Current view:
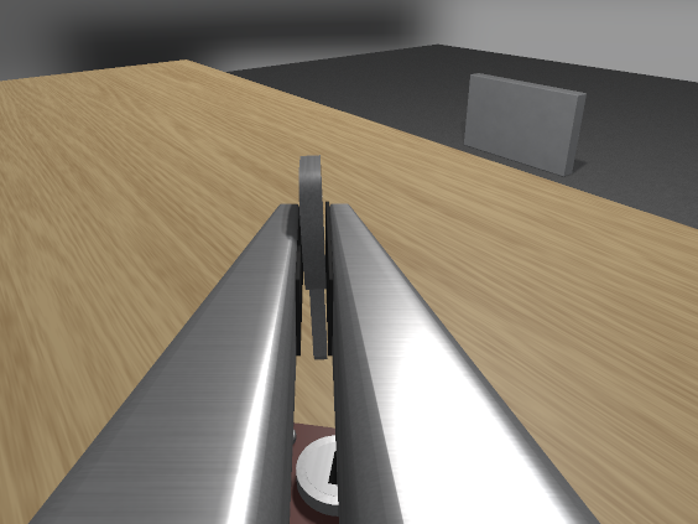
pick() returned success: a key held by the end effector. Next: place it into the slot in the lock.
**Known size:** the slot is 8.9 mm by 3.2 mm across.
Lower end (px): (320, 355)
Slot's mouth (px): (338, 467)
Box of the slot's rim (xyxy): [327, 450, 349, 485]
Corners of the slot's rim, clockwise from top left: (334, 450), (349, 452), (343, 485), (327, 483)
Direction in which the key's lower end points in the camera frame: [0.05, 0.91, 0.40]
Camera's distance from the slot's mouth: 13.4 cm
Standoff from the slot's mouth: 25 mm
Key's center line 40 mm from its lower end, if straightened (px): (317, 174)
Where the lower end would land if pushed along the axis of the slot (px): (322, 446)
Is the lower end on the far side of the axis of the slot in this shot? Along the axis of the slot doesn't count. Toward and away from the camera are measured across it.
Yes
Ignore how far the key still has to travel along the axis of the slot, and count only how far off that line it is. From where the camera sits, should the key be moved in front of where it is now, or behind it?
in front
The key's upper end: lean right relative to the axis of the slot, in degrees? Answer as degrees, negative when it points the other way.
-1.8
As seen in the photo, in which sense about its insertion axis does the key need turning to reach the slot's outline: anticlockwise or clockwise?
clockwise
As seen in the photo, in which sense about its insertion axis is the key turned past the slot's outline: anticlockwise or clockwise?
anticlockwise
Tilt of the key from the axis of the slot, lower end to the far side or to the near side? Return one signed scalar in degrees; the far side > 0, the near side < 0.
-1.6
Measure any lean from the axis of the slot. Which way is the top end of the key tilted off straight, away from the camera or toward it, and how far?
Away from the camera, 1.6 degrees
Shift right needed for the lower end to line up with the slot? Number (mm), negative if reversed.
3
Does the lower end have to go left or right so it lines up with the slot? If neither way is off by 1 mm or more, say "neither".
Right
